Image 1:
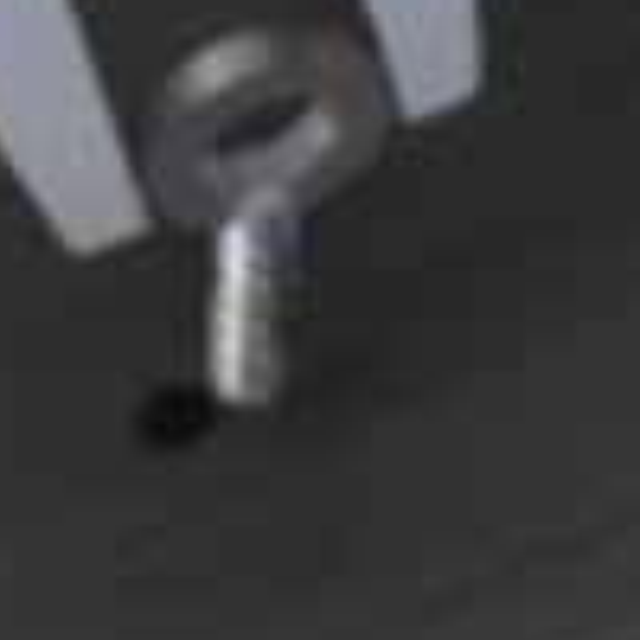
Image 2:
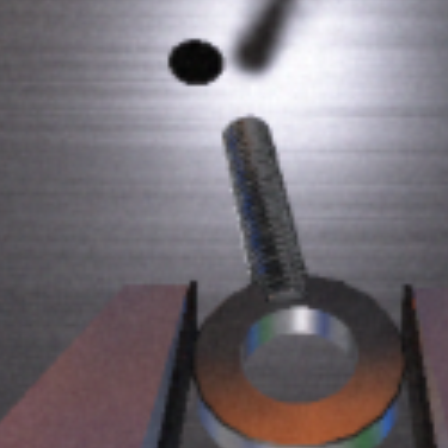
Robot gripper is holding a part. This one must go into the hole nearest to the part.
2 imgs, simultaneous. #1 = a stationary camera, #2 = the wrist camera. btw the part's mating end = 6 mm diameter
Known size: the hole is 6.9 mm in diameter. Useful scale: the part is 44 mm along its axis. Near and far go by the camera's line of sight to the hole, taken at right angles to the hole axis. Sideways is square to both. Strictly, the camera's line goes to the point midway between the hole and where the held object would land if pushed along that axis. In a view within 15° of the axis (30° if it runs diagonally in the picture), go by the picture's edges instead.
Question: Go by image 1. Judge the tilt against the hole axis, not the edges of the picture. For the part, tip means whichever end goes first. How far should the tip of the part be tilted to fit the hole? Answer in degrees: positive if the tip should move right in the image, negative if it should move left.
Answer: +12°
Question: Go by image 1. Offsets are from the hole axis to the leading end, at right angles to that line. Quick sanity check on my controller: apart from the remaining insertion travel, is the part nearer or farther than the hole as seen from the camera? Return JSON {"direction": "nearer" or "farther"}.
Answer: {"direction": "nearer"}
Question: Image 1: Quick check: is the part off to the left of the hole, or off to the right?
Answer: It's off to the right.
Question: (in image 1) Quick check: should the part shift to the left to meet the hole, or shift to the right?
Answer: It should shift to the left.
